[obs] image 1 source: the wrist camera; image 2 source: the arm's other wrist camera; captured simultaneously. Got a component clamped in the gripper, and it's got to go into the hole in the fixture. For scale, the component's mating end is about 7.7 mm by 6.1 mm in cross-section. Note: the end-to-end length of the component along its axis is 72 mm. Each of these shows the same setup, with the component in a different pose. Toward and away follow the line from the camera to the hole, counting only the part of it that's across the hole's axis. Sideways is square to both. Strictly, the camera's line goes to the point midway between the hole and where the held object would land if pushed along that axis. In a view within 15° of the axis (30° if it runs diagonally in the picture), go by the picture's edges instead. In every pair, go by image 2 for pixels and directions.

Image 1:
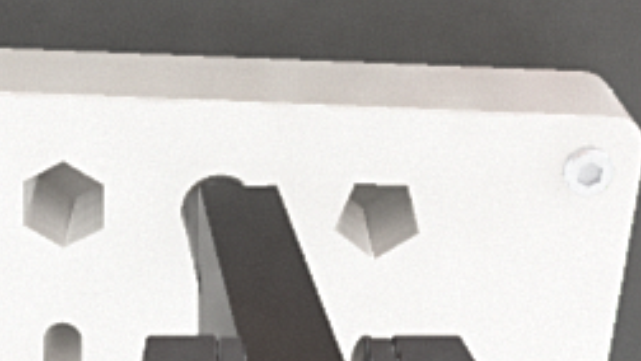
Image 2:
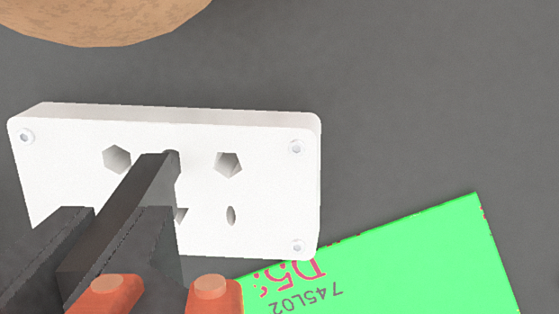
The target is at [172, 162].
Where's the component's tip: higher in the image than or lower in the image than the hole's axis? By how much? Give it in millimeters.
0 mm
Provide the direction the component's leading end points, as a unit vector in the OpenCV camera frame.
[-0.06, -0.45, 0.89]

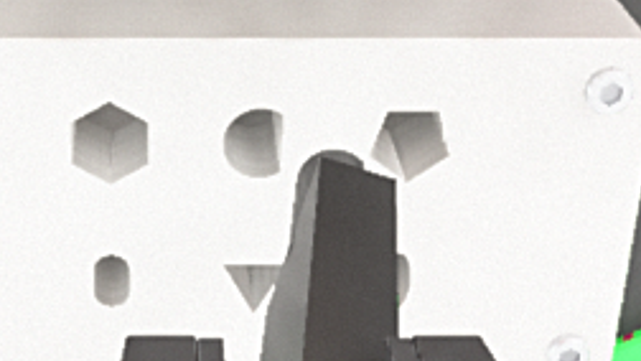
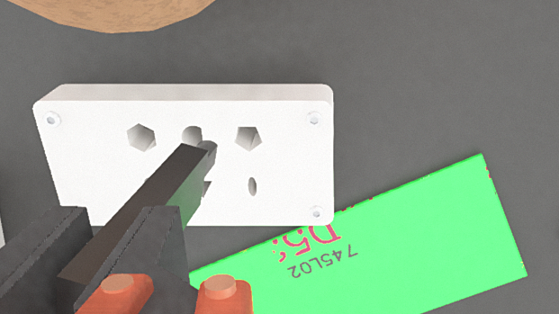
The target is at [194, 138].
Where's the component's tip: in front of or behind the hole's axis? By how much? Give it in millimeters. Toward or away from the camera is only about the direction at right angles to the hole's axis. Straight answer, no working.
In front, 4 mm
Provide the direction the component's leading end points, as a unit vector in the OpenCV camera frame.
[0.13, -0.51, 0.85]

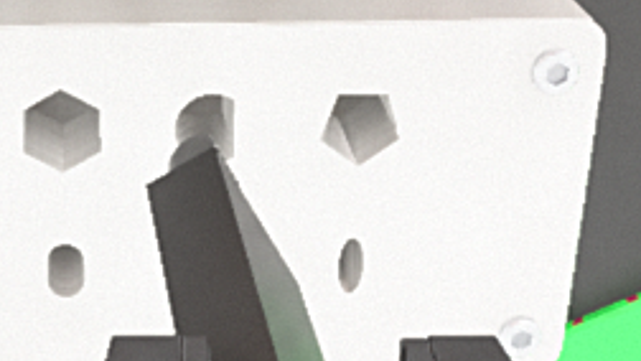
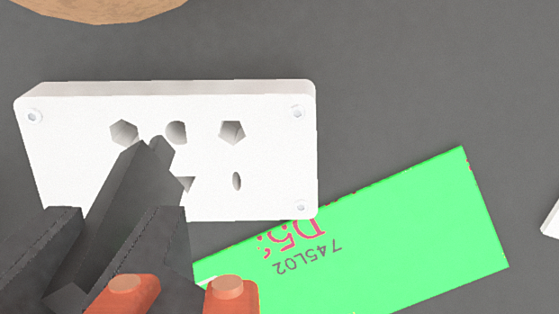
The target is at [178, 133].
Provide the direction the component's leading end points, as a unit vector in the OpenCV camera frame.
[-0.09, -0.54, 0.84]

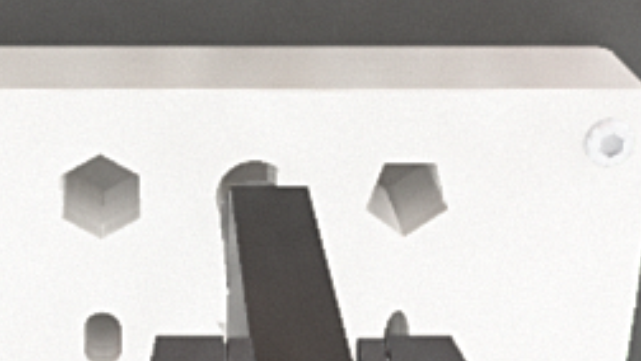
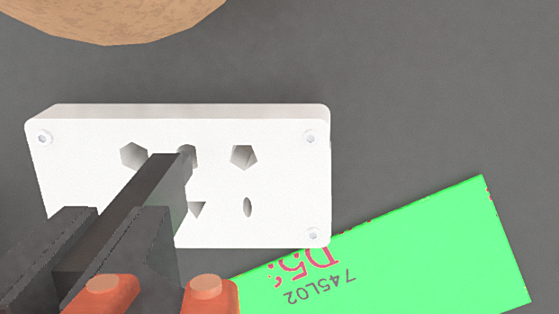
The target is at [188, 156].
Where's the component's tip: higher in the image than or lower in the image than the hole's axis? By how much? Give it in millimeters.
0 mm
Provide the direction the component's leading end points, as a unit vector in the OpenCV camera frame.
[0.00, -0.45, 0.89]

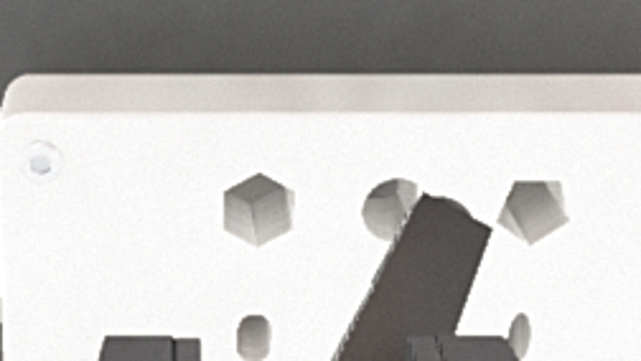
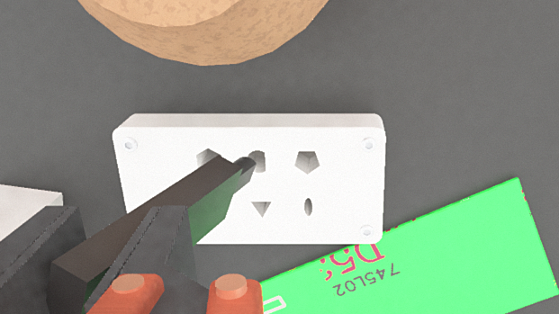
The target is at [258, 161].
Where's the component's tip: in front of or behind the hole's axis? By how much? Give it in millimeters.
In front, 7 mm
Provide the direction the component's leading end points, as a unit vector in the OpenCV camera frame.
[0.31, -0.41, 0.86]

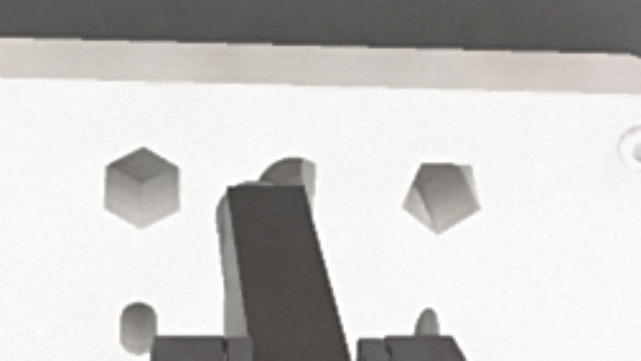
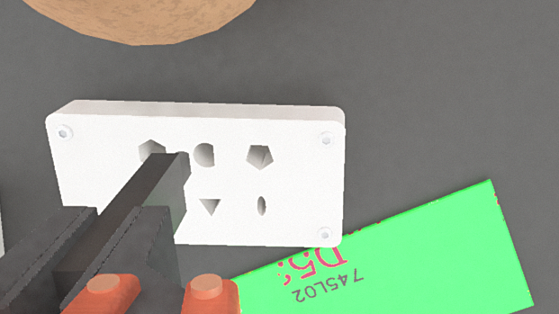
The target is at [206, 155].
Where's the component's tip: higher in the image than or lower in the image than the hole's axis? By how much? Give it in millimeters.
Higher, 1 mm
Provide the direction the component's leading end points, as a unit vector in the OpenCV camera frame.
[-0.01, -0.45, 0.89]
